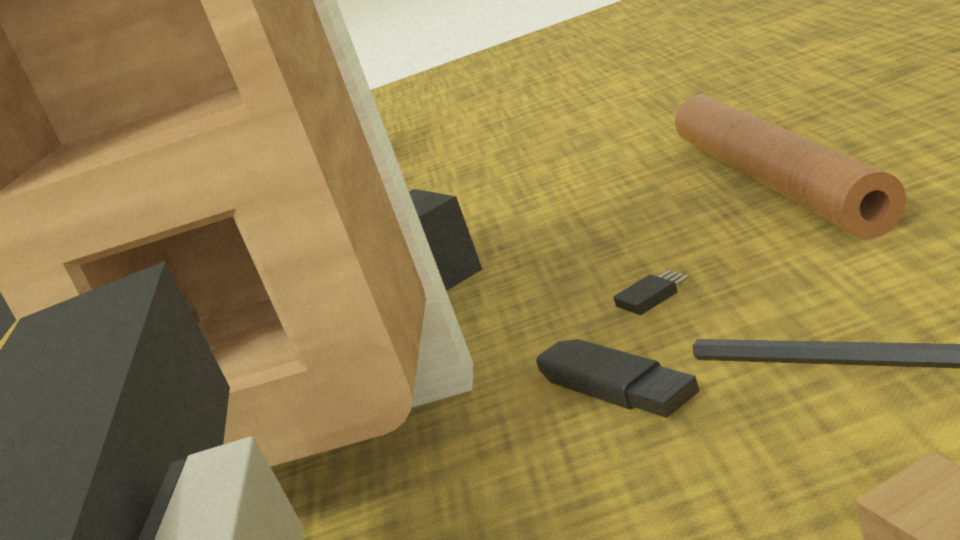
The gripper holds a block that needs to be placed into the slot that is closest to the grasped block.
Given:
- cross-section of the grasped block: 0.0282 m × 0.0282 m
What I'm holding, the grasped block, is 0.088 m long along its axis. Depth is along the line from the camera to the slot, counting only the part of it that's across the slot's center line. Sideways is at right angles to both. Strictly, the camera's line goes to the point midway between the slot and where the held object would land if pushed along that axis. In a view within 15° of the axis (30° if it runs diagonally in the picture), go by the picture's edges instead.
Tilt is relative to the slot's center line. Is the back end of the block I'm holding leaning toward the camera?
Yes.

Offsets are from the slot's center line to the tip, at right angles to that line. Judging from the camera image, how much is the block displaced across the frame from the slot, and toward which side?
6.0 mm toward the left

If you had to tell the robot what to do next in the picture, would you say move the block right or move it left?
I'd say move it right.

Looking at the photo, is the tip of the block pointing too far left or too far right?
It's pointing too far left.

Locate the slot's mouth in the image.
(188, 317)

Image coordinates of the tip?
(128, 353)

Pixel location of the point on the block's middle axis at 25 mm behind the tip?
(107, 414)

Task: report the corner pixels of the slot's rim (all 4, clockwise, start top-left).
(75, 268), (230, 219), (296, 364), (148, 408)

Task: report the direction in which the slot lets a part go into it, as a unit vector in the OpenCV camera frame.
[0.01, -0.40, 0.92]

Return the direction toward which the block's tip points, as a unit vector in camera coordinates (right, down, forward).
[-0.17, -0.33, 0.93]

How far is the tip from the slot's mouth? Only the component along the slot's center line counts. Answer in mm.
22.3 mm

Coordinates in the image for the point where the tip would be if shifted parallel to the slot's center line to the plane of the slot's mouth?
(163, 302)

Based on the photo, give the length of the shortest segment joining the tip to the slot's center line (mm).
6.0

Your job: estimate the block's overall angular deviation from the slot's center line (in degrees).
11
